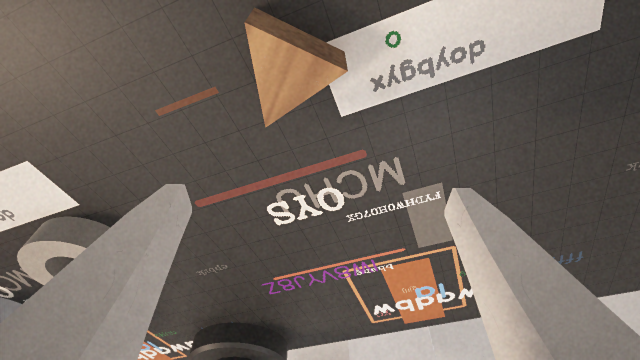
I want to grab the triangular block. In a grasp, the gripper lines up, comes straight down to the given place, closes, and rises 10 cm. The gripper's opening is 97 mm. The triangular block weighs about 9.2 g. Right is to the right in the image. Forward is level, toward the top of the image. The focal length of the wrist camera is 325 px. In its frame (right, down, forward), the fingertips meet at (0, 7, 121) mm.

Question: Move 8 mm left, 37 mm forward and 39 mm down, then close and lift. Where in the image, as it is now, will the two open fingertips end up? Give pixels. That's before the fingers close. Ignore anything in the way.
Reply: (175, 59) and (422, 64)

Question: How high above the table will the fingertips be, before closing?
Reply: 12 mm

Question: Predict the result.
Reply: It's held firmly, and lifts cleanly.
